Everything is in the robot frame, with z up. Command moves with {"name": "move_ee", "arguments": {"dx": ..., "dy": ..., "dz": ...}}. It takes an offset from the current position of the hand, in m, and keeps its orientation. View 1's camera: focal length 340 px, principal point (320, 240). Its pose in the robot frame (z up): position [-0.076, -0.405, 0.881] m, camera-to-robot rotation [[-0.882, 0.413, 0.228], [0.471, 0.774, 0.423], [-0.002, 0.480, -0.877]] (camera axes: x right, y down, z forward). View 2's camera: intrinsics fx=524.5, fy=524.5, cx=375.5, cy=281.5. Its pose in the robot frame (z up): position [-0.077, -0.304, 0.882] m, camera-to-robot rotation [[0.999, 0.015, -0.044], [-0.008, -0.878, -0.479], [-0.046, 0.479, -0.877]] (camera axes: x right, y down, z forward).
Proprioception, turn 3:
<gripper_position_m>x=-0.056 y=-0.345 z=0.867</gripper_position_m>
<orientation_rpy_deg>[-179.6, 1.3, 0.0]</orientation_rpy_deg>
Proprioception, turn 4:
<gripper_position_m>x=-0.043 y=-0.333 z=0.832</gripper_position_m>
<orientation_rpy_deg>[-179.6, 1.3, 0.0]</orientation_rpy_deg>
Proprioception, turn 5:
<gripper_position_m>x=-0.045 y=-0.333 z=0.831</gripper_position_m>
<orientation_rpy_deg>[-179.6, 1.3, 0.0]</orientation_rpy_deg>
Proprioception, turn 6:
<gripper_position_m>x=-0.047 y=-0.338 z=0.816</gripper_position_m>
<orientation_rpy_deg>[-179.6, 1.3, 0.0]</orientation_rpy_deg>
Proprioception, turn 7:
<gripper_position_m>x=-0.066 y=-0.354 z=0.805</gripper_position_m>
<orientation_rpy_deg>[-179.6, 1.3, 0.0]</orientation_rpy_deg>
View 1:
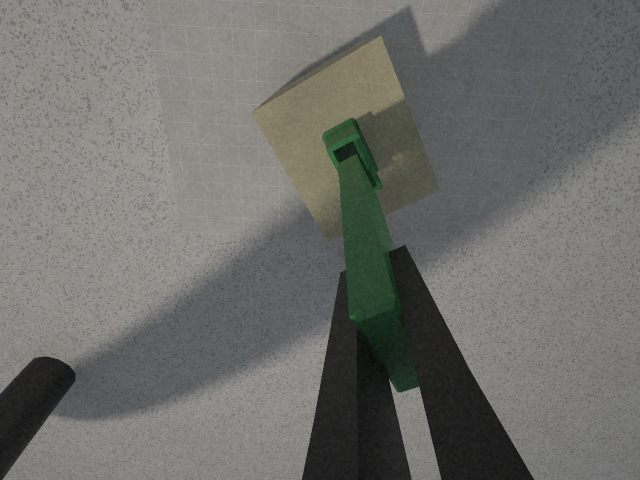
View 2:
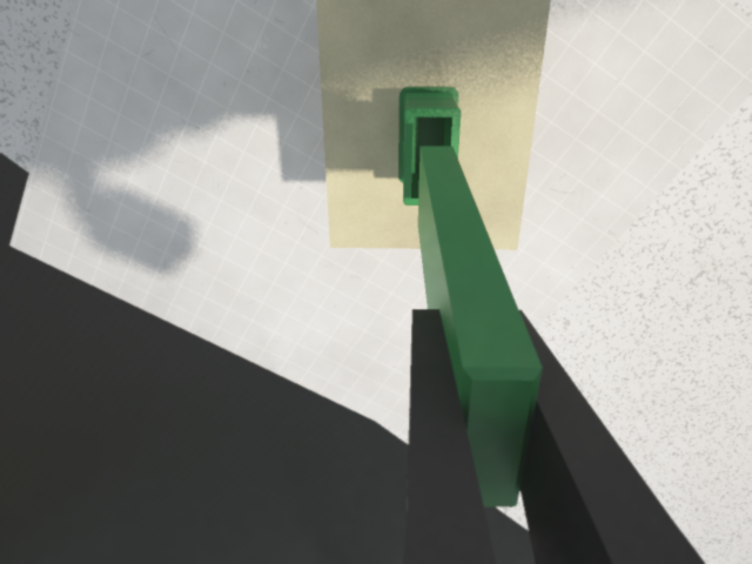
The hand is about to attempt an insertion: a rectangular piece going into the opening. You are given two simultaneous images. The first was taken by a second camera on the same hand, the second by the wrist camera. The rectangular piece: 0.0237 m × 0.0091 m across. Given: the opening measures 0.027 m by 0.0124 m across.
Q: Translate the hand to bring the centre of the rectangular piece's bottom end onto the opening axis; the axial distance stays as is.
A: {"name": "move_ee", "arguments": {"dx": 0.000, "dy": 0.002, "dz": 0.000}}
